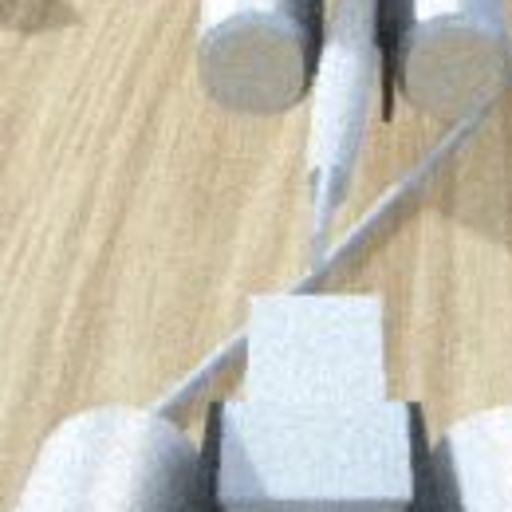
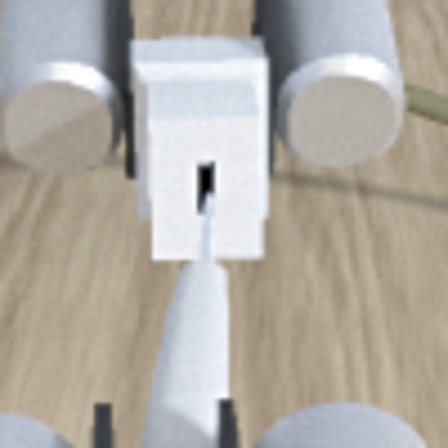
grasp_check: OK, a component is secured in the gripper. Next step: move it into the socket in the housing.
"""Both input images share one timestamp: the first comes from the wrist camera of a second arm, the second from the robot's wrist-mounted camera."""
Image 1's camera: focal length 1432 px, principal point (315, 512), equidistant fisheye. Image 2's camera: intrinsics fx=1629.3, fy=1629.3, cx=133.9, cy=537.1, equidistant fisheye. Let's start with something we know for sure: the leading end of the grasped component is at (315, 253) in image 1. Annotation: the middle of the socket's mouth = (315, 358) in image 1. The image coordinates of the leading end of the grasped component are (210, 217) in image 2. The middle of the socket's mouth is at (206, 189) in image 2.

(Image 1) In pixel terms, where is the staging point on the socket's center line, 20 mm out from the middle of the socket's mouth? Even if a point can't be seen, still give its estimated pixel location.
(315, 214)
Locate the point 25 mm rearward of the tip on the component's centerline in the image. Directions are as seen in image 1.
(337, 124)
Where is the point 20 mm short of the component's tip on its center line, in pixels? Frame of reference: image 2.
(196, 337)
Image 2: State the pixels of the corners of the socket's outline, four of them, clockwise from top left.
(198, 164), (212, 163), (213, 214), (199, 214)
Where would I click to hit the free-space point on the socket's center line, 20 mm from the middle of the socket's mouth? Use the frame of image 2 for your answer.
(215, 272)
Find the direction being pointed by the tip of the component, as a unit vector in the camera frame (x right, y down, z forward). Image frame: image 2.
[0.09, -0.62, 0.78]
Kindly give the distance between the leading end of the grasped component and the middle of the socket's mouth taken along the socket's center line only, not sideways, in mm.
12
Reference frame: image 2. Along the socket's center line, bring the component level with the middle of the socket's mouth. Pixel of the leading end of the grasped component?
(205, 171)
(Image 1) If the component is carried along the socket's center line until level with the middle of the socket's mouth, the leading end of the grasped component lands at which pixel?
(315, 343)
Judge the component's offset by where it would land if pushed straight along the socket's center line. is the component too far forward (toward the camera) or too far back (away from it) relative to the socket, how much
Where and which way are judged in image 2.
too far forward, 2 mm
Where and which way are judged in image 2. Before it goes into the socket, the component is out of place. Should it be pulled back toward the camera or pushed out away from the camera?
Pushed out
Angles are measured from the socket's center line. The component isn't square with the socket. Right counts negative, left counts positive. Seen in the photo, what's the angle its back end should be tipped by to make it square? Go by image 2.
-6°
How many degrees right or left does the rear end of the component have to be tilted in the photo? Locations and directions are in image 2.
6° right.
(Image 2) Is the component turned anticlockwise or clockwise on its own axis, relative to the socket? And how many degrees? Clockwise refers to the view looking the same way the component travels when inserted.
3° clockwise
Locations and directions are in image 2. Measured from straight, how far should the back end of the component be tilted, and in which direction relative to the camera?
6°, toward the camera
